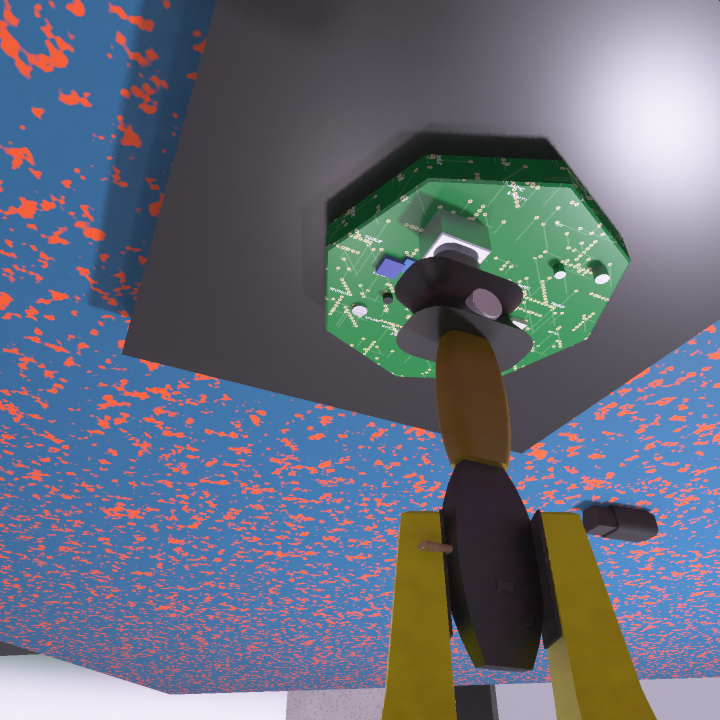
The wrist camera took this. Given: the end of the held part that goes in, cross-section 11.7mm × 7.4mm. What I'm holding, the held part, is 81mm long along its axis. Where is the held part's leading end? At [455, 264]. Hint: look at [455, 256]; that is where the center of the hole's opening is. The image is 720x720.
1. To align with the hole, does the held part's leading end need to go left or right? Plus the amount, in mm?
Right, 0.4 mm
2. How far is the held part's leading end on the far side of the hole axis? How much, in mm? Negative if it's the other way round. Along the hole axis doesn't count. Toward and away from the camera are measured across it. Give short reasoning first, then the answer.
Leading end at [455, 264], hole at [455, 256]
Gap along the axis ≈ 25.3 mm
Pushed straight in, it lands at [446, 191]
Its miss has a component of 66.2 px closer to the camera
Scale that way ≈ 2.87 px/mm
Offset = 66.2 / 2.87 = 23.1 mm
So: -23.1
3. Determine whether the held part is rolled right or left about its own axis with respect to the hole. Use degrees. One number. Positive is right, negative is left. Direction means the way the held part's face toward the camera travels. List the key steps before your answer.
Across its leading end, its midline runs from [434, 256] to [475, 271]
Matched to the hole, that would run from [434, 256] to [475, 271]
So it's rolled about 0°
So: 0
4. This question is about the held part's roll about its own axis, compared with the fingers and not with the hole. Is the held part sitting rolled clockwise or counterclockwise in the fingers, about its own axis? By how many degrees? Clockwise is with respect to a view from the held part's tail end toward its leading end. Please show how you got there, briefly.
Across its leading end, its midline runs from [434, 256] to [475, 271]
Square in the fingers, that would run from [430, 264] to [479, 264]
So it's rolled about 25° clockwise
So: Clockwise, 25°
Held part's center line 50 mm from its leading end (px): [480, 469]
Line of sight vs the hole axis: 45°
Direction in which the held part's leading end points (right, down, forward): [0.01, -0.80, 0.60]
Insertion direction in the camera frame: [0.00, -0.80, 0.60]
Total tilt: 0°
